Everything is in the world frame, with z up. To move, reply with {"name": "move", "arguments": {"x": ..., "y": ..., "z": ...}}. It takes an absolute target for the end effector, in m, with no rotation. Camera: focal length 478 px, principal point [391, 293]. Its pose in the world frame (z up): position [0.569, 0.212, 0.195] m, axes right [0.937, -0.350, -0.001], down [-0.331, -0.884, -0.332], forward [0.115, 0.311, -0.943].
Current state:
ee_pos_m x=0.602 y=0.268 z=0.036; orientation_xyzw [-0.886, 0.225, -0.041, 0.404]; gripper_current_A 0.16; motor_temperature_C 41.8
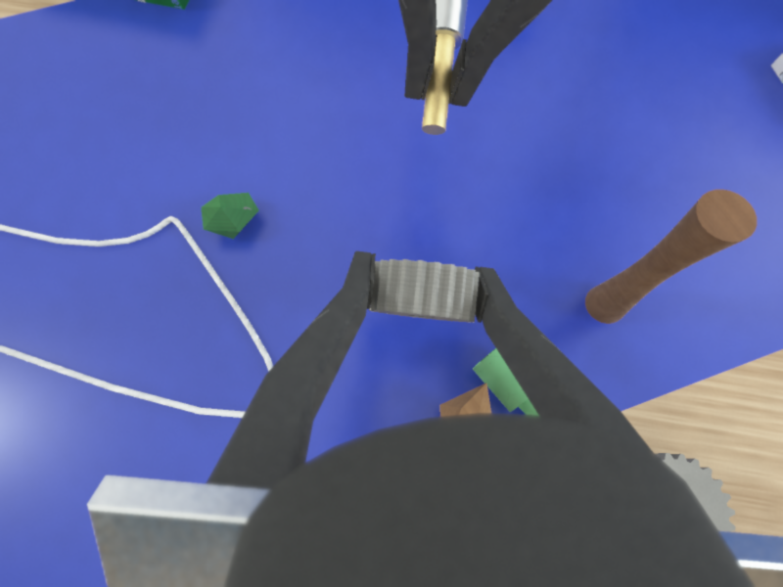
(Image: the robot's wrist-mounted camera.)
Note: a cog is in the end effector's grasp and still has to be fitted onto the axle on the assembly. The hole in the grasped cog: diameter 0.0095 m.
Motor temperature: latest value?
41.8 C
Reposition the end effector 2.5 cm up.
{"name": "move", "arguments": {"x": 0.602, "y": 0.268, "z": 0.061}}
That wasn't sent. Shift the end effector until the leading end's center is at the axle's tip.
{"name": "move", "arguments": {"x": 0.622, "y": 0.312, "z": 0.047}}
